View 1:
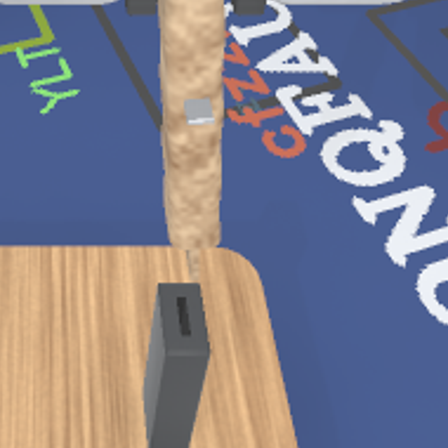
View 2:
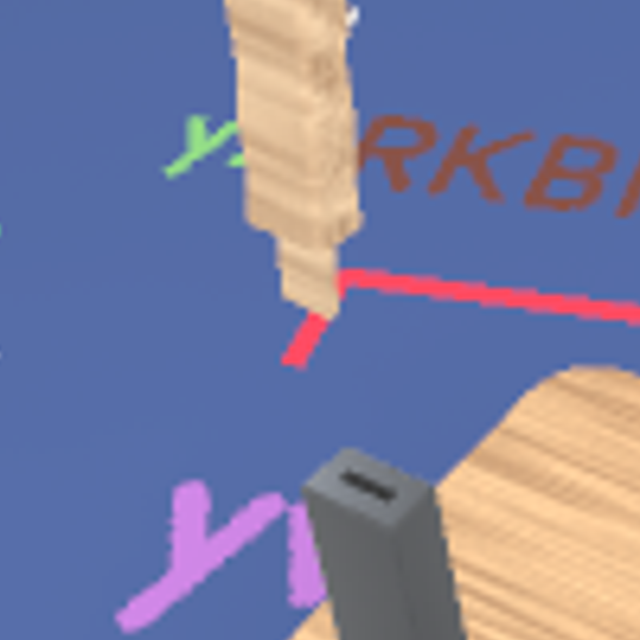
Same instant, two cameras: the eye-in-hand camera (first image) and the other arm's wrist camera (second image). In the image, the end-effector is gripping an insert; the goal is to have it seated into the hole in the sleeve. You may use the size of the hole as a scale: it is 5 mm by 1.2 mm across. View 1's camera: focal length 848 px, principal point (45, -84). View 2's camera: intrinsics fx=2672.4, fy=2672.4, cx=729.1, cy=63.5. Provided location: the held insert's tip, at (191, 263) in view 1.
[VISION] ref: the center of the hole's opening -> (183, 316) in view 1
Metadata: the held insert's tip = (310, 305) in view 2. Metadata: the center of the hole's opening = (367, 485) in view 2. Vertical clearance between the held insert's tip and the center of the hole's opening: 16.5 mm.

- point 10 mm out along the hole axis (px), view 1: (191, 271)
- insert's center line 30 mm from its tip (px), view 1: (190, 63)
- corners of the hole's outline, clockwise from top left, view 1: (176, 297), (185, 297), (191, 336), (181, 336)
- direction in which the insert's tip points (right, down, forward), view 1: [0.10, 0.84, 0.54]
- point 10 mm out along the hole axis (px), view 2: (346, 391)
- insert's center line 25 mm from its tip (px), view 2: (288, 23)
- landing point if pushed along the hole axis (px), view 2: (347, 463)
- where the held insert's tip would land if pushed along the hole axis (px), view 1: (177, 339)

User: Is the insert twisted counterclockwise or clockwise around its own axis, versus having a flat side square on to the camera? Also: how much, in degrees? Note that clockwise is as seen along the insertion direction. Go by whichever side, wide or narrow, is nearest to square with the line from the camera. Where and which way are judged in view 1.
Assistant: counterclockwise, 8 deg

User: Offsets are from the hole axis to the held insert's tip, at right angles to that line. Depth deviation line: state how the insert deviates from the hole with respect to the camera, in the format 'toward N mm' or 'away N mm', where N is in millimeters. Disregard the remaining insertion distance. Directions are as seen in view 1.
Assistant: toward 3.1 mm

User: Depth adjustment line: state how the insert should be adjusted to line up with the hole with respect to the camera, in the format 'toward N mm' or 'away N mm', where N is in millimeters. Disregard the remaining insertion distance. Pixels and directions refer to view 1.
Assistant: away 3.1 mm

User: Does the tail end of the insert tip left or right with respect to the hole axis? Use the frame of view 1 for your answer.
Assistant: left

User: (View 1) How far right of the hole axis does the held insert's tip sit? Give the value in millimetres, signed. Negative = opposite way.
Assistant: -0.2

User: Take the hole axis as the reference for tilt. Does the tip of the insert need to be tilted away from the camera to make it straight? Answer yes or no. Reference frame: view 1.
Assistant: yes
